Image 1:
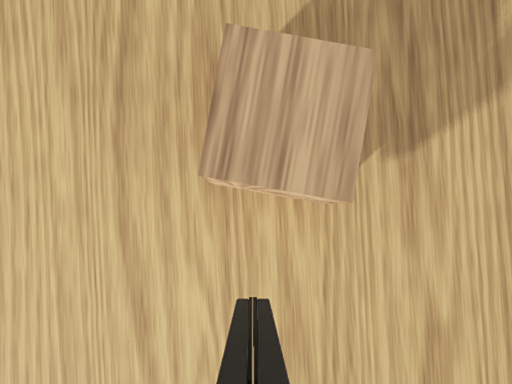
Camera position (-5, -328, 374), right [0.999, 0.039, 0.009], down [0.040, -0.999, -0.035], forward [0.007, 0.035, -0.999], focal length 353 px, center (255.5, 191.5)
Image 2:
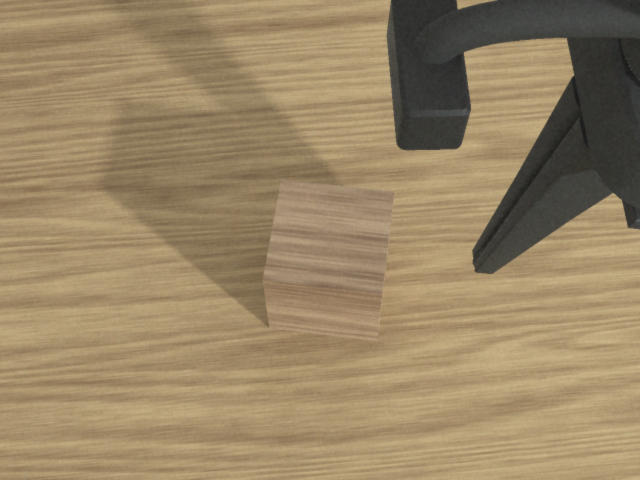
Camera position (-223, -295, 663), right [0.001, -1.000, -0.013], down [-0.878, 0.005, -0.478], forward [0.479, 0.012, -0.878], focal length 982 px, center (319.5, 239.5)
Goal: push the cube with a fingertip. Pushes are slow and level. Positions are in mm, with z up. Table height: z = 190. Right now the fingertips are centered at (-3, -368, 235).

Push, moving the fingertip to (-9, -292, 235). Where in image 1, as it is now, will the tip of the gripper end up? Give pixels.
(245, 113)

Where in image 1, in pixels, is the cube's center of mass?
(282, 128)

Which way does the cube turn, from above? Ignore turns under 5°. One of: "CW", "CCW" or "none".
CW

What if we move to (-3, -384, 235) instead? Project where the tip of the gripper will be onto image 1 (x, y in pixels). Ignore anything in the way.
(252, 350)

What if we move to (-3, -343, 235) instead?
(255, 244)

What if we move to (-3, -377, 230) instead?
(252, 325)

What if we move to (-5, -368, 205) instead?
(249, 288)

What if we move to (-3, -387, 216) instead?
(252, 338)

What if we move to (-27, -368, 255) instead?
(182, 321)
